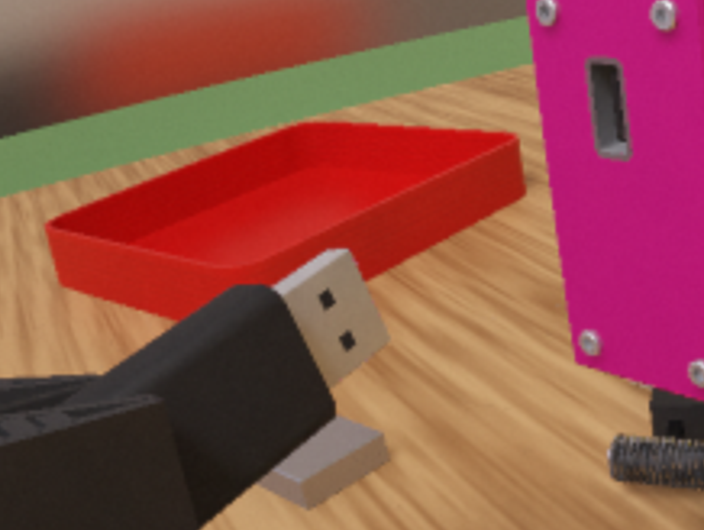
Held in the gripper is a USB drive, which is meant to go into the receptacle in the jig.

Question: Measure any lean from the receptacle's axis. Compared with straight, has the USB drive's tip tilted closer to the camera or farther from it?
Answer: Farther from the camera.

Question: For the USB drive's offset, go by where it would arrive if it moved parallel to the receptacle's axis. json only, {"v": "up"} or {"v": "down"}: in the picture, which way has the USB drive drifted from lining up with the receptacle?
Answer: {"v": "down"}

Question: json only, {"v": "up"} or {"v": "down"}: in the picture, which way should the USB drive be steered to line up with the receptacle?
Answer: {"v": "up"}

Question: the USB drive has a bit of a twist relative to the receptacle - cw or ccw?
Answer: ccw

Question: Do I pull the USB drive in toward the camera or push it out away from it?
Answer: Pull it in toward the camera, 3.2 mm.

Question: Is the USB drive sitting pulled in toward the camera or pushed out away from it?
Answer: Pushed out away from the camera, 3.2 mm.

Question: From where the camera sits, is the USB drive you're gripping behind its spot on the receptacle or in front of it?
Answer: Behind

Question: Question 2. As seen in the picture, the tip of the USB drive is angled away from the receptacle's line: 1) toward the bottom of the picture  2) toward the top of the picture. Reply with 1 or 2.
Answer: 2
